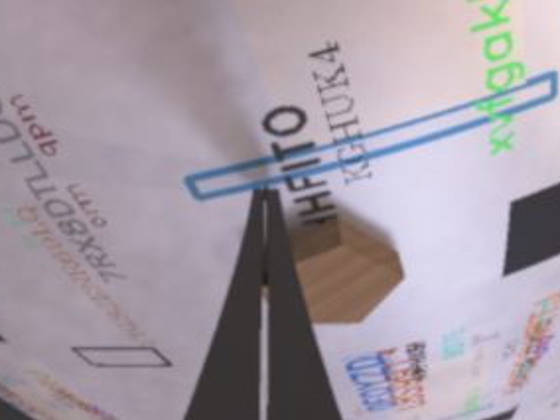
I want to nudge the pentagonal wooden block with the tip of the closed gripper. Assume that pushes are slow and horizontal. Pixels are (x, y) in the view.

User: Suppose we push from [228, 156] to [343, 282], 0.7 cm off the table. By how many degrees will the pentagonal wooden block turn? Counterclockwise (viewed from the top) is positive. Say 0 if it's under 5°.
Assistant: -27
